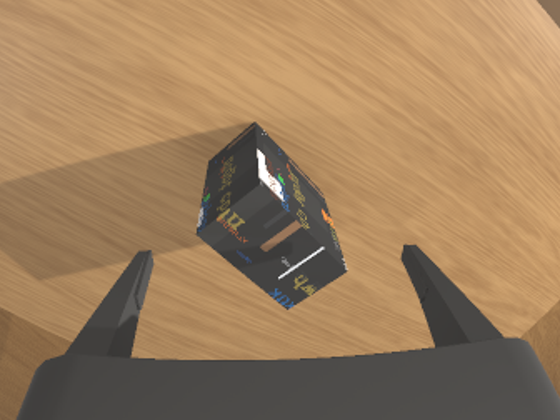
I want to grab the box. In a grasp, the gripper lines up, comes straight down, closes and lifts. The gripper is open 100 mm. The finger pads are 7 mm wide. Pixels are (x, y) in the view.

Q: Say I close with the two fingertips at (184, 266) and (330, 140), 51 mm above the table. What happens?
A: It's held firmly, and lifts cleanly.
